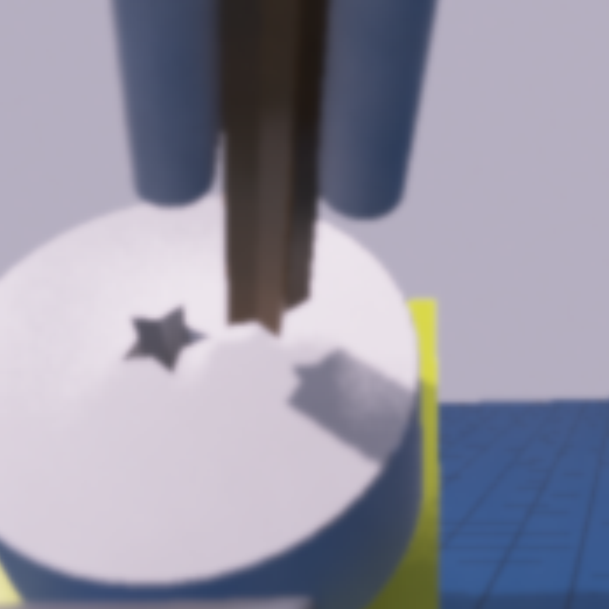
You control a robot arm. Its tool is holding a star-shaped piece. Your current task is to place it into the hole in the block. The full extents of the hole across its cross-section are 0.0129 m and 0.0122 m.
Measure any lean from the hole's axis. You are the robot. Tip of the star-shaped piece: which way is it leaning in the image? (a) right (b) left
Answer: b
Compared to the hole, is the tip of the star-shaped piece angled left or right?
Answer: Left.
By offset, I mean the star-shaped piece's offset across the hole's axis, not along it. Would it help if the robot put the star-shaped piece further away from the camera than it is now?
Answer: Yes
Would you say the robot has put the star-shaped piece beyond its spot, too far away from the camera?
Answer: No
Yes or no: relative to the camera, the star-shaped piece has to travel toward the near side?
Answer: No
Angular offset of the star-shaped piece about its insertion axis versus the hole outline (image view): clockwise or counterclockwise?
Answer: counterclockwise
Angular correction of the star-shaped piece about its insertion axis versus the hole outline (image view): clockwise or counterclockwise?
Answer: clockwise
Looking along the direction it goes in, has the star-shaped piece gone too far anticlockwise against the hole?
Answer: Yes
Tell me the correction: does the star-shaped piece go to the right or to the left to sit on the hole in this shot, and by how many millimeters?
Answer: To the left, 14.0 millimeters
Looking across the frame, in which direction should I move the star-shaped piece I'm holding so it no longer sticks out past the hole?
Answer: To the left.
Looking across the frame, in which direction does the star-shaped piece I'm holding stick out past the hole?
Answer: To the right.
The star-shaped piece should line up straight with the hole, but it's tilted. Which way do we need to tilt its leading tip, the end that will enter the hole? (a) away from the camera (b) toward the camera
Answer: b
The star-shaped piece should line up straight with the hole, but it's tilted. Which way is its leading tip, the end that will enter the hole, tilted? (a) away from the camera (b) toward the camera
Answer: a
